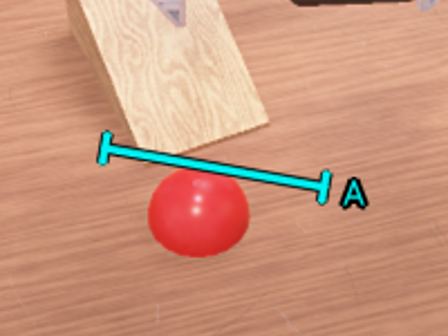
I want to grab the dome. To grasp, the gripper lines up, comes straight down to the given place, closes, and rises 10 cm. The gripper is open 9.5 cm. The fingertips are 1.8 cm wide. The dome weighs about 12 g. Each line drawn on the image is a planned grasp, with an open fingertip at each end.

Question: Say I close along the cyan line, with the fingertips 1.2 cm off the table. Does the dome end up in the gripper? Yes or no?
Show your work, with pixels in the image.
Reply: Open fingertips: (104, 148) and (324, 187)
Way in: clear.
The fingers overlap it by 0.8 cm from their tips.
They meet a corner or a slope.
That's too steep for friction to hold.
Answer: No
